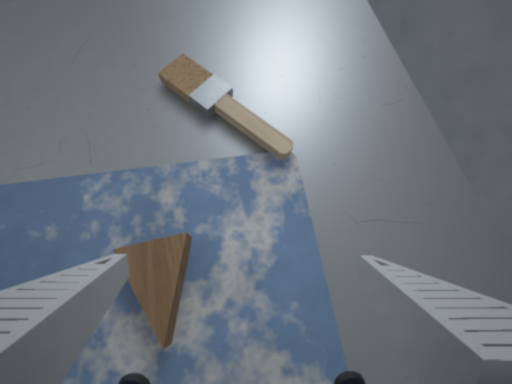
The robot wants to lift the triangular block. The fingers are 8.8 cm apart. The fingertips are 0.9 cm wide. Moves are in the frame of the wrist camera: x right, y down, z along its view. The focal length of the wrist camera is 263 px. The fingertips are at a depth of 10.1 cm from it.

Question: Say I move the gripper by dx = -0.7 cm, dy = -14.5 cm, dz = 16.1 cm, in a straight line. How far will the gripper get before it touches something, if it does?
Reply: All the way
